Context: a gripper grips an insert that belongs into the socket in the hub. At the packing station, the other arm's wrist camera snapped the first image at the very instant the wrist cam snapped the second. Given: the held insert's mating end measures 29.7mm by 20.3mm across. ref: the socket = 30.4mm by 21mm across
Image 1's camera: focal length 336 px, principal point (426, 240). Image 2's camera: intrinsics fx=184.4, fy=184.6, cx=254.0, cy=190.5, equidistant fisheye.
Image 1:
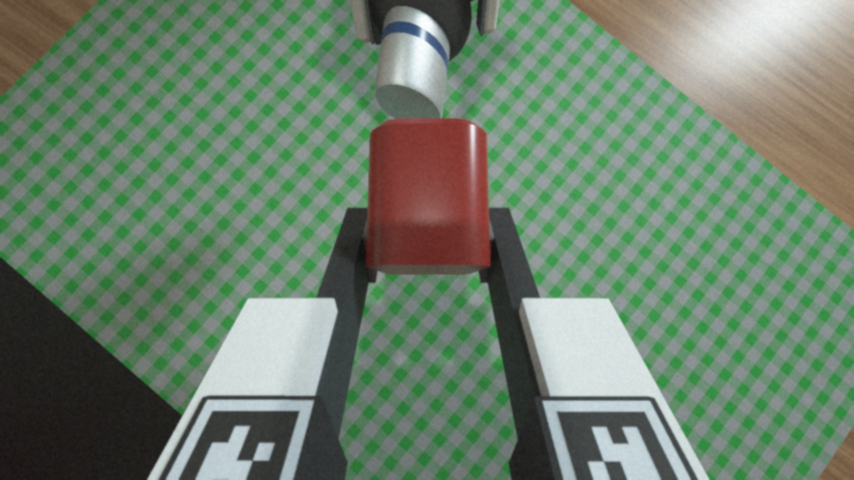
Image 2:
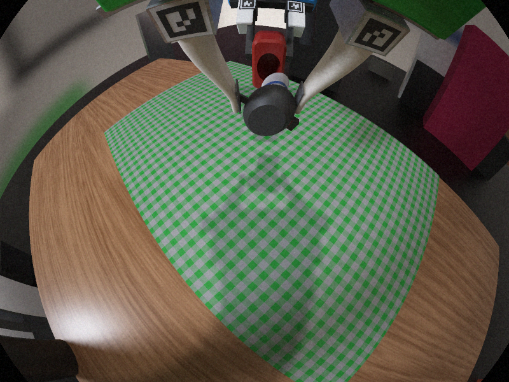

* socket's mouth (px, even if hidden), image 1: (426, 159)
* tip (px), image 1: (409, 108)
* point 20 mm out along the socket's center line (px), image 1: (426, 99)
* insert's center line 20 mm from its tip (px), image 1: (416, 54)
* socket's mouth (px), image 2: (268, 68)
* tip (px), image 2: (274, 85)
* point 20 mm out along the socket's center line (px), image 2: (268, 78)
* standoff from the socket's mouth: 20.7 mm
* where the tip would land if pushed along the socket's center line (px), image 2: (274, 74)
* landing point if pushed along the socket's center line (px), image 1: (408, 167)
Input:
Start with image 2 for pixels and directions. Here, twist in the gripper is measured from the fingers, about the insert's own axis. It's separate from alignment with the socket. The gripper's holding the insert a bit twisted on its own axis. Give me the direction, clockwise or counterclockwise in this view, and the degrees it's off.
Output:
Clockwise, 27°
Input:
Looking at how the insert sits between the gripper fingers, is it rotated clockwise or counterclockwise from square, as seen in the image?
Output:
Clockwise
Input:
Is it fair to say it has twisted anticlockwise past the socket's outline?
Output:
No
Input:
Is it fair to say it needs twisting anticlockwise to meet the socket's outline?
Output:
Yes
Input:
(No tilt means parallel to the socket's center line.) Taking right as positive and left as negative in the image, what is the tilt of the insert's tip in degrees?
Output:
6°
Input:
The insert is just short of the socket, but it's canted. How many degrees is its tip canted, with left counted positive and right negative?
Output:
-6°
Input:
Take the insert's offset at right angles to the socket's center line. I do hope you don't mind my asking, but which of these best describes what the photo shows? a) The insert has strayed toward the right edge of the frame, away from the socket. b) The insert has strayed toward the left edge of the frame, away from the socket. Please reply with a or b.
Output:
a
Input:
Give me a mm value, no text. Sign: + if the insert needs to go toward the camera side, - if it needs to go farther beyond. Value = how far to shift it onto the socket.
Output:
6.9
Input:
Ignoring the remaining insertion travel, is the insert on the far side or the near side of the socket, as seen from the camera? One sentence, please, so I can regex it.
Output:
It is on the far side.
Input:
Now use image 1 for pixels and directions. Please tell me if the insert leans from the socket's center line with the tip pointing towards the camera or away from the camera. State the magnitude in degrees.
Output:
1° away
